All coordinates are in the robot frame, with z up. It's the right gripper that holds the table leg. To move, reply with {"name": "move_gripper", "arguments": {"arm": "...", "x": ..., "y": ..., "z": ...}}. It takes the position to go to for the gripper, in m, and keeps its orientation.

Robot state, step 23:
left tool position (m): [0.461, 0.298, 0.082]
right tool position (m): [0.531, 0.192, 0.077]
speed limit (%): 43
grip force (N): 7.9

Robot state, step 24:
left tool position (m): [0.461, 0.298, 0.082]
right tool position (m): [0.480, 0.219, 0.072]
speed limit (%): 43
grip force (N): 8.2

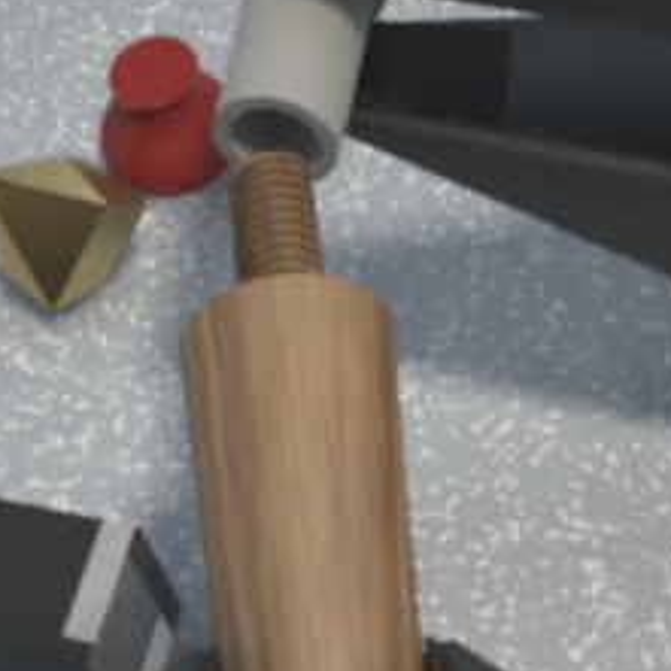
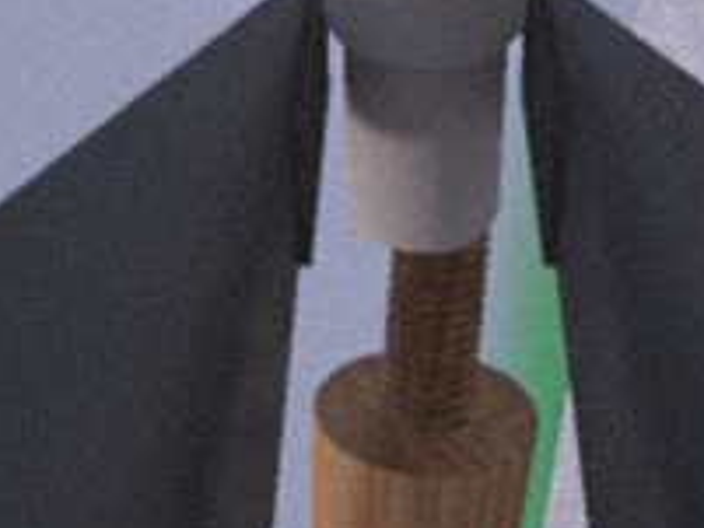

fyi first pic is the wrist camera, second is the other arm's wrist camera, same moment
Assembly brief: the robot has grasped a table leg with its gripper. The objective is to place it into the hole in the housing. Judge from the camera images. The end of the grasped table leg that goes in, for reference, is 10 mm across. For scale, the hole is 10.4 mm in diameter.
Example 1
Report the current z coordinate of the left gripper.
0.082
